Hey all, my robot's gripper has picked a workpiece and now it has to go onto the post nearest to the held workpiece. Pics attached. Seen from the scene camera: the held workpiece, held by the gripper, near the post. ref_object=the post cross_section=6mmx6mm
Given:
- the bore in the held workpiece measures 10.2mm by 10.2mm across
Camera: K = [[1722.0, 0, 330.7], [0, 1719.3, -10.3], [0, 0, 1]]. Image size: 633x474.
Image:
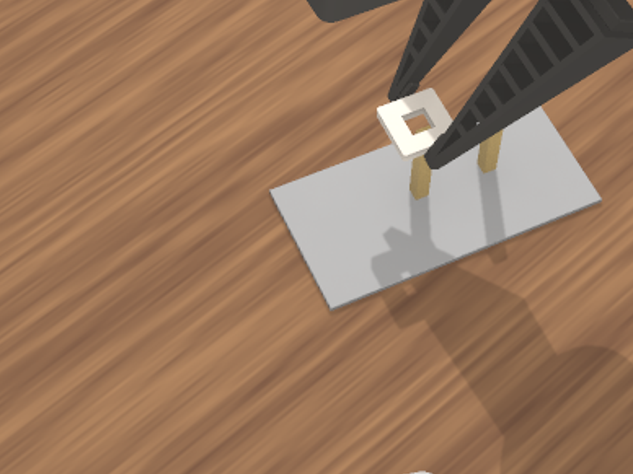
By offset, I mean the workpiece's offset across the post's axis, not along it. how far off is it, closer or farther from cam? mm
farther, 2.2 mm
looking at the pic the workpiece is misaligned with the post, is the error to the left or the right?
to the left
